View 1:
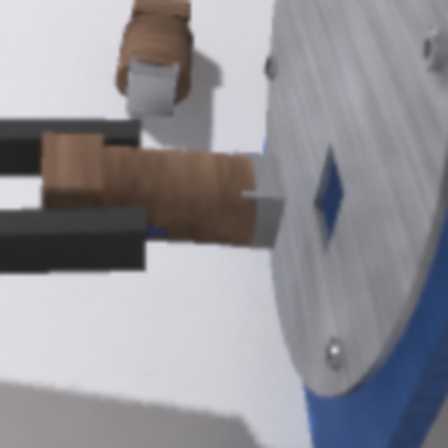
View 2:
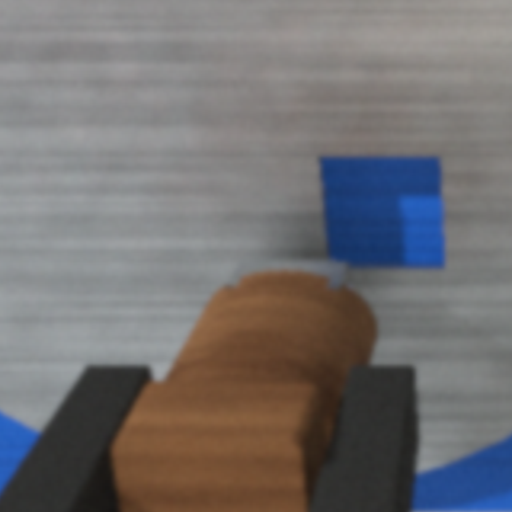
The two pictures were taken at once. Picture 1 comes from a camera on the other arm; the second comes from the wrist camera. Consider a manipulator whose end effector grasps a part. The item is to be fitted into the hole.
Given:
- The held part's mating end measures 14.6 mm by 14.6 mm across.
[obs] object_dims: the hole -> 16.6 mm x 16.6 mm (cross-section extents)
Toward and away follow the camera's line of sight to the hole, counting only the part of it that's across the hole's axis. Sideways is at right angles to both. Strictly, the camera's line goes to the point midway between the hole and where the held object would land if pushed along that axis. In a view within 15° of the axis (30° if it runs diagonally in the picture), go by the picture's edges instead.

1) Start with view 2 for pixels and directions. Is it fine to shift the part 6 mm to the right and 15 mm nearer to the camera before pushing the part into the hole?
Yes. It's already straight, so go ahead.

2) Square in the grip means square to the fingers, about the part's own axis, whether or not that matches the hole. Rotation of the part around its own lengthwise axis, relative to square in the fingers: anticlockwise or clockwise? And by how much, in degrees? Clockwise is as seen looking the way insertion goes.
Clockwise, 1°
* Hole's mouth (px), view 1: (328, 199)
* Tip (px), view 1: (276, 202)
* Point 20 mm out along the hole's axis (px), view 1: (230, 190)
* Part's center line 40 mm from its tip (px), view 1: (89, 191)
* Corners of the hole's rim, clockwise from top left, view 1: (330, 141), (344, 193), (325, 257), (313, 204)
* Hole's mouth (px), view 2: (383, 213)
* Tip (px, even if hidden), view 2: (298, 307)
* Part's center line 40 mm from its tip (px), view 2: (234, 459)
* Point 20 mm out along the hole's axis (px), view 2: (362, 269)
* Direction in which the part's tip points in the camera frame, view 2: [-0.01, -0.45, 0.89]
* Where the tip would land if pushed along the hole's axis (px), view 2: (308, 286)
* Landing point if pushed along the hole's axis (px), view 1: (308, 204)
